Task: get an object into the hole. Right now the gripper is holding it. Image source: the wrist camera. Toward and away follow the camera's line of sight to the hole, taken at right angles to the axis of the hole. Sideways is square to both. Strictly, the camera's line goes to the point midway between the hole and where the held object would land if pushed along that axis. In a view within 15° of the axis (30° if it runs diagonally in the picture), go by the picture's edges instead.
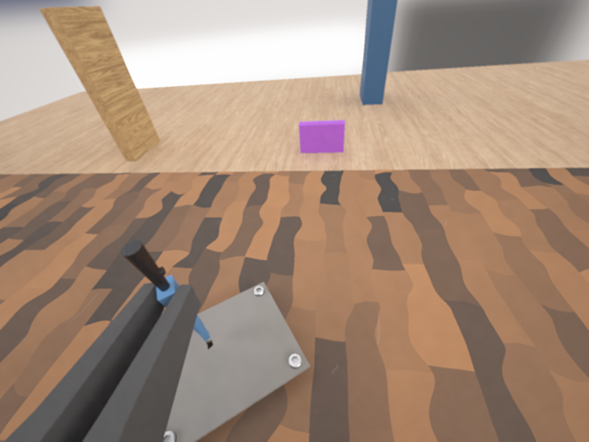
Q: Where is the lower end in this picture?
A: (207, 336)

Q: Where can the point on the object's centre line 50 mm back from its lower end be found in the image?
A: (161, 282)

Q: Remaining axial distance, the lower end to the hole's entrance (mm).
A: 7.9 mm

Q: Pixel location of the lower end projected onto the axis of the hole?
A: (205, 337)

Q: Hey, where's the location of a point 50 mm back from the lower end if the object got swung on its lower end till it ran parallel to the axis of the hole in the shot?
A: (168, 279)

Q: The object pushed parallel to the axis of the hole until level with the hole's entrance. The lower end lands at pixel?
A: (211, 342)

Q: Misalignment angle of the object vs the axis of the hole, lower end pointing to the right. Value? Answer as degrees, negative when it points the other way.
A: +3

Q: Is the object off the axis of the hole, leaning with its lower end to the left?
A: no

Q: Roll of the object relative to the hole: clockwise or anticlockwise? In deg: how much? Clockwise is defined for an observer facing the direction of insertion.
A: Unclear from this view: somewhere between 11° clockwise and 19° anticlockwise. A closer look or another angle would help.
